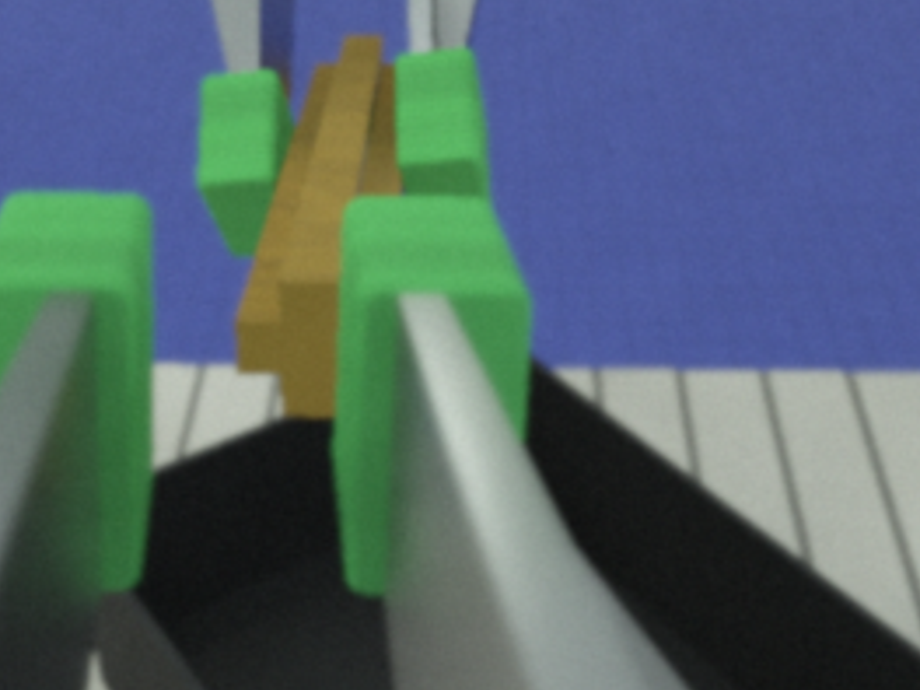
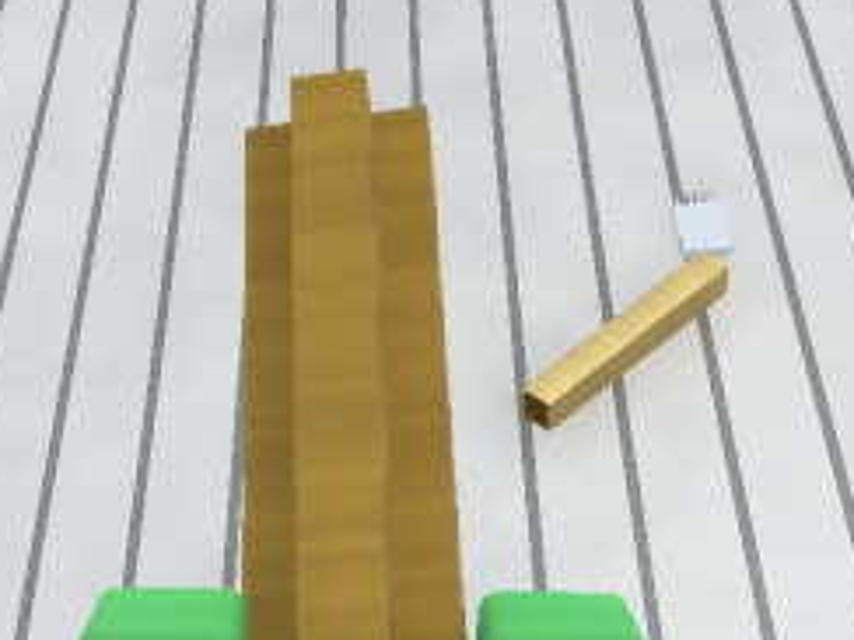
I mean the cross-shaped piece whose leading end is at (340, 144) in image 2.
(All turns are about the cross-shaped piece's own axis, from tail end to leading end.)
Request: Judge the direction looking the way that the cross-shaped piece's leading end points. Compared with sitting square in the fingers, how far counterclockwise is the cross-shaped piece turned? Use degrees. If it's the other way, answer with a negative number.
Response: 8
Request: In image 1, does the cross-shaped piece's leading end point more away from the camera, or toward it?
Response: toward
